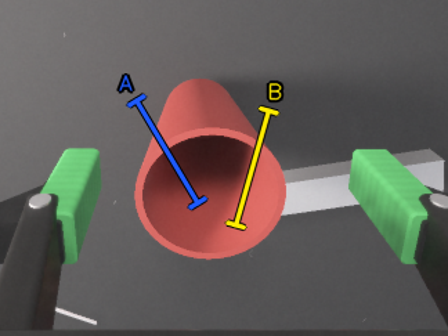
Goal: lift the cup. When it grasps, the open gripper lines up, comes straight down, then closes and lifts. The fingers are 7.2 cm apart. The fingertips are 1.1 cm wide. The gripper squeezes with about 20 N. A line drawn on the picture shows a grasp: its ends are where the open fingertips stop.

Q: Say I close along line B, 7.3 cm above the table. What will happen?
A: It slips out as the fingers close.
